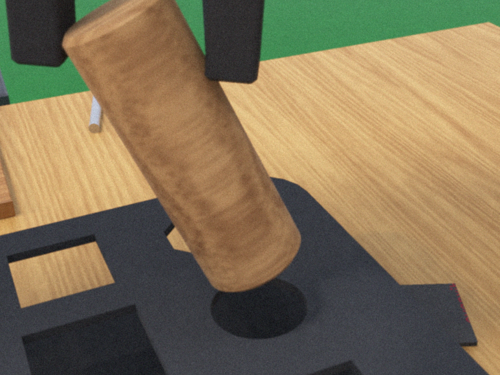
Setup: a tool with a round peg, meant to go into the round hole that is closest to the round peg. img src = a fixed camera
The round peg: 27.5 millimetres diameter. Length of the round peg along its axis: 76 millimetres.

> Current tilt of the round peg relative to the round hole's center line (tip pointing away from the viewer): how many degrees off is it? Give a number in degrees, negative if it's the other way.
-2
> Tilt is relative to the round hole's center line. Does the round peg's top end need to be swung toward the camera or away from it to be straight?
The top end needs to be swung toward the camera.
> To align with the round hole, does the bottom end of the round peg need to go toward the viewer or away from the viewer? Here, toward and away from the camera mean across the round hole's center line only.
away
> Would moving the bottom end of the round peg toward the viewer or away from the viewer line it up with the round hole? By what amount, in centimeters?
away, 0.39 cm
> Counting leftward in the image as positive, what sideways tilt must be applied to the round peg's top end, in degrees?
-24°
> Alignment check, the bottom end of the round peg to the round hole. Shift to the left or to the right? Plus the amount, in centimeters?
right, 0.03 cm
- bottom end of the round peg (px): (256, 260)
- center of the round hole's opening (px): (259, 306)
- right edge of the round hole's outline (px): (307, 304)
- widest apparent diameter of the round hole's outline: 97 px
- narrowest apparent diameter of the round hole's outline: 62 px
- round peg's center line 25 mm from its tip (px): (214, 187)
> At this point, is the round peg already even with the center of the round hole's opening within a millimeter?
no
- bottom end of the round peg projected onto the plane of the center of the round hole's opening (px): (258, 315)
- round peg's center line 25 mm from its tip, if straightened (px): (254, 180)
